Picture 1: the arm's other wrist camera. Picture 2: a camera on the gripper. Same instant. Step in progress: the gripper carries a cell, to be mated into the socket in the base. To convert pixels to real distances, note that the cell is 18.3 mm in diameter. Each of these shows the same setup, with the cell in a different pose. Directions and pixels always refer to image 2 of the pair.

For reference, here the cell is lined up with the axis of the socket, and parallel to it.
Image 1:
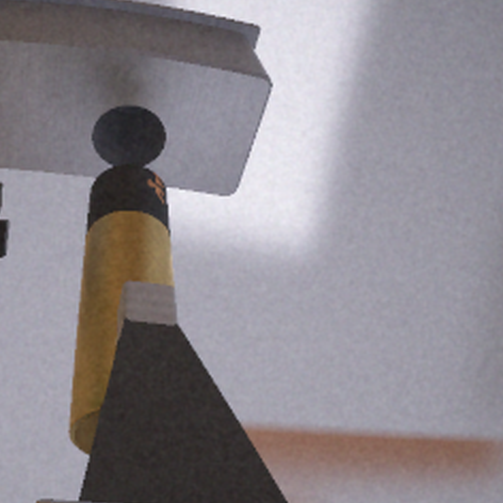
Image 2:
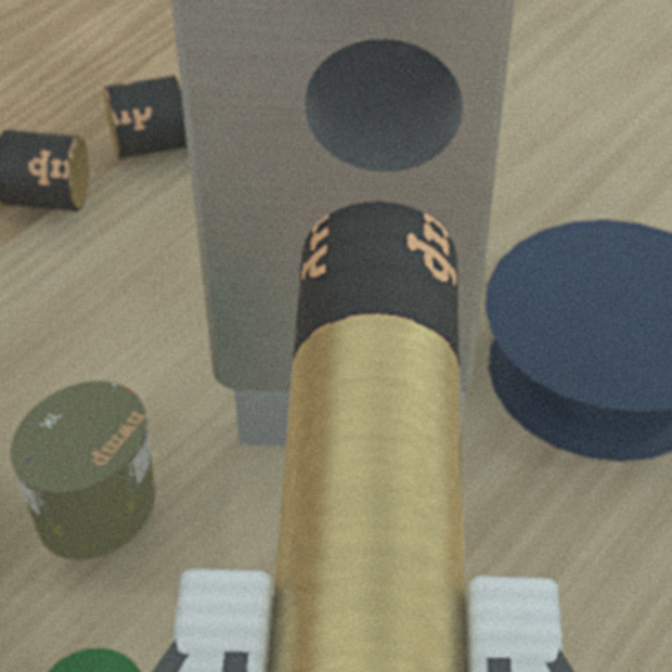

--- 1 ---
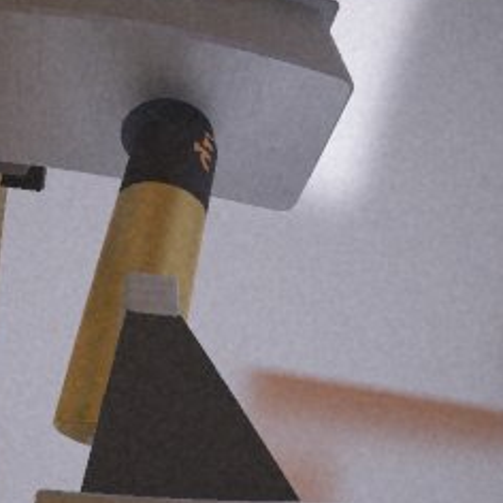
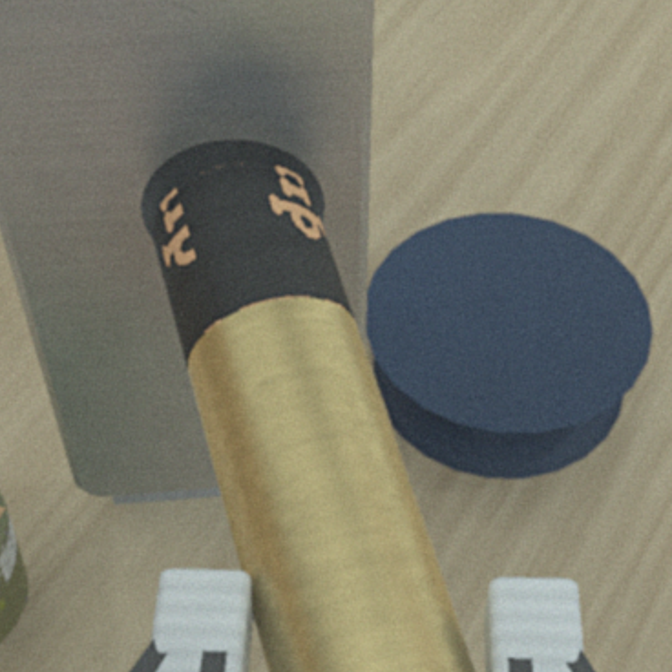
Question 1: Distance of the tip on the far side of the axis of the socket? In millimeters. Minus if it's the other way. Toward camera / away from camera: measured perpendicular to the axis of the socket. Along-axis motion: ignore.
-2.2
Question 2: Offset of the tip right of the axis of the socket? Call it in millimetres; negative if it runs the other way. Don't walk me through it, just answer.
-0.1
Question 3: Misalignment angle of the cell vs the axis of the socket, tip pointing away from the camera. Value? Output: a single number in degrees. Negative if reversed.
-5
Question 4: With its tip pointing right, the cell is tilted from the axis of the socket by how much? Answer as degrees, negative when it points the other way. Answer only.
-10
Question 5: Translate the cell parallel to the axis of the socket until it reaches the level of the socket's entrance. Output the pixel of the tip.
[231, 195]
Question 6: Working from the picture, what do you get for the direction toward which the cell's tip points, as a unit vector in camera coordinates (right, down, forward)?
[-0.30, -0.85, 0.44]

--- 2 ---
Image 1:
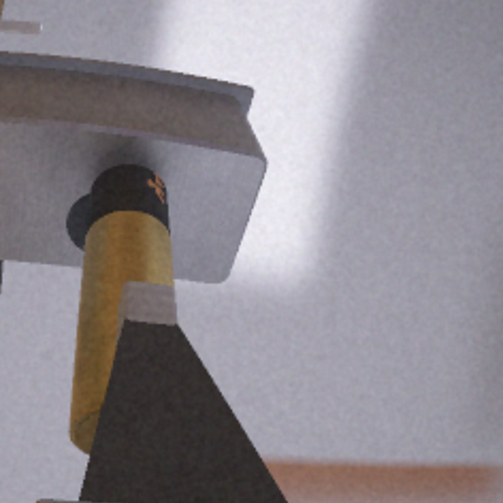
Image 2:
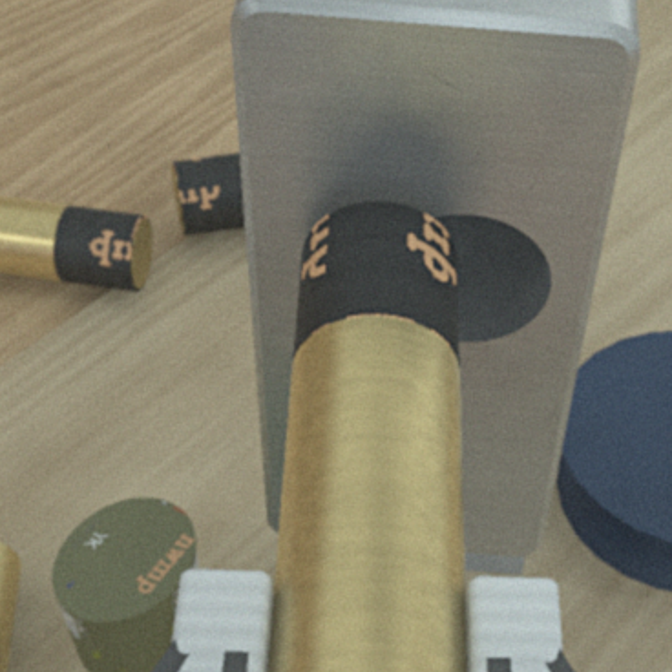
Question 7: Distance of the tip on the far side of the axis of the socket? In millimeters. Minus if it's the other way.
-3.5
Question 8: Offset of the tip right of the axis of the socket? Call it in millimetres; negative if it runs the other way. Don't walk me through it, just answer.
-10.3
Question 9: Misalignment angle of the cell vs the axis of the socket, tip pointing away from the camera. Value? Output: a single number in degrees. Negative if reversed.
0
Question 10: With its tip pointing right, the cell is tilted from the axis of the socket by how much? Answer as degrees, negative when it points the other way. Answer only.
-4
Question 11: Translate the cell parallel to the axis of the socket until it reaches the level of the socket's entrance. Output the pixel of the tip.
[380, 251]
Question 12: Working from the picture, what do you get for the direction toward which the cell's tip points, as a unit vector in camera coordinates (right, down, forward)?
[0.00, -0.78, 0.62]

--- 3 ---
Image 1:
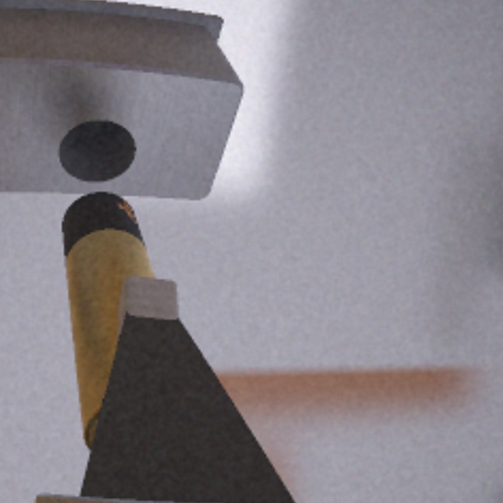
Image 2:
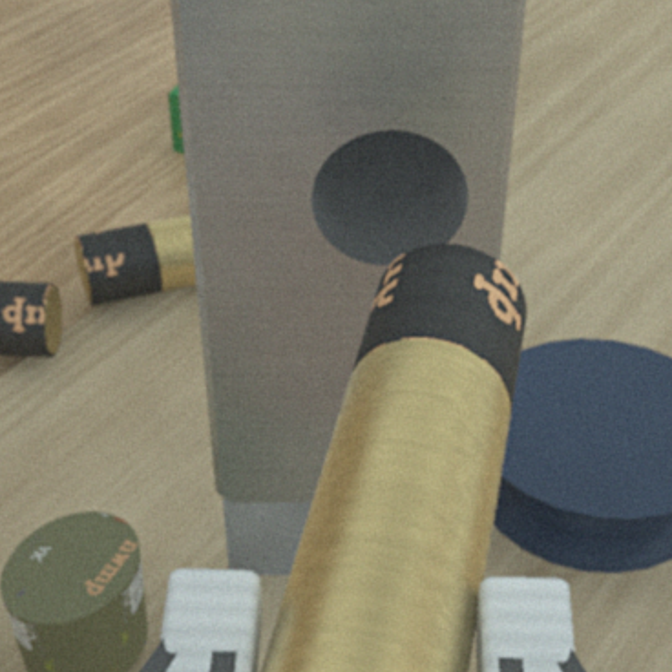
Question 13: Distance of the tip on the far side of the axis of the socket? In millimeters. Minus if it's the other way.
1.4
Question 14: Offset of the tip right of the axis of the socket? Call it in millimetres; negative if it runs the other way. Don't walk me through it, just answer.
6.2
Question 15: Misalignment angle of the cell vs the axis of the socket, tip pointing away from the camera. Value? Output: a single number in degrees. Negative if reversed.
1
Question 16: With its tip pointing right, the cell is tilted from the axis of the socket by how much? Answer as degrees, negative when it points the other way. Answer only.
13
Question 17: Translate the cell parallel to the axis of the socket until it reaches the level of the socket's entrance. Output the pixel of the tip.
[437, 204]
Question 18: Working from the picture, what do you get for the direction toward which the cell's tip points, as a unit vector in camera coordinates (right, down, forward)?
[0.15, -0.69, 0.71]

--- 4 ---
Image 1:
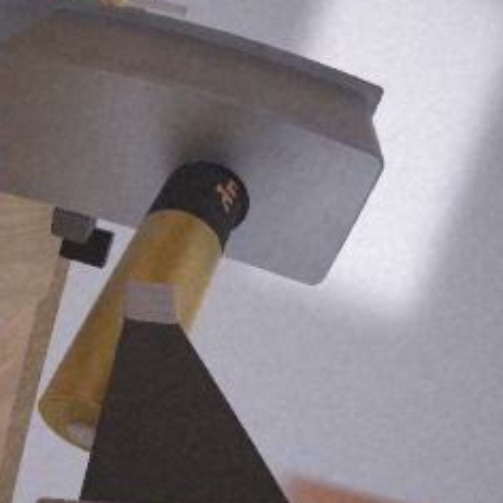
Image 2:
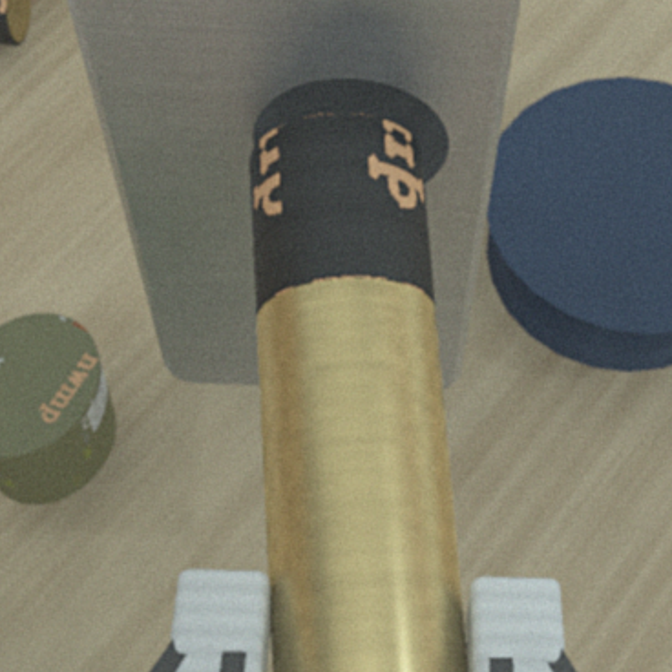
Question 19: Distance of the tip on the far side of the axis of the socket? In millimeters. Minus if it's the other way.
1.0
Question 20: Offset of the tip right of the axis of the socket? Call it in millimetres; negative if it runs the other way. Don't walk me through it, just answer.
-1.5
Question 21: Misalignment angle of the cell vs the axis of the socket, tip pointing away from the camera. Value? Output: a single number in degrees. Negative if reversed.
-6
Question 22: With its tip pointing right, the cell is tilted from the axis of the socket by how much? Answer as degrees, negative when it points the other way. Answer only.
-6
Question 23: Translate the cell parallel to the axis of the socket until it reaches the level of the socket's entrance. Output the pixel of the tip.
[336, 149]
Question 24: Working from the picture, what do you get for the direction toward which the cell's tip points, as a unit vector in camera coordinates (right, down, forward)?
[-0.08, -0.95, 0.30]

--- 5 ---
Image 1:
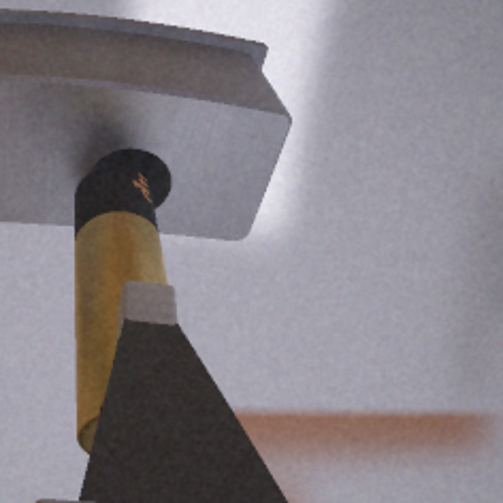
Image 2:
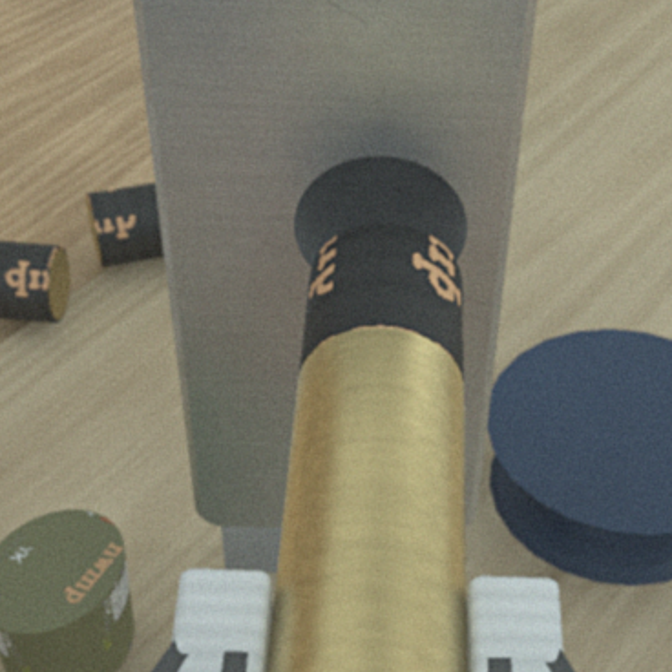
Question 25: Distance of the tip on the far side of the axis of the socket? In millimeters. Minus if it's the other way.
4.2
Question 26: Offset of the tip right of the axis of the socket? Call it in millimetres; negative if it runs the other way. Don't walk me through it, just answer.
0.7
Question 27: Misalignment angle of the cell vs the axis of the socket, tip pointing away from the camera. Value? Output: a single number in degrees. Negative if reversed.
1
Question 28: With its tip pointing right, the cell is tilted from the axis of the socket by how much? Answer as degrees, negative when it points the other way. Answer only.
1
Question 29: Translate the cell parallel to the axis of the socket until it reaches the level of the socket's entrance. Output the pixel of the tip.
[386, 257]
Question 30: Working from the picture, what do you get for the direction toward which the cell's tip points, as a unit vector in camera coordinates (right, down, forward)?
[0.01, -0.74, 0.68]
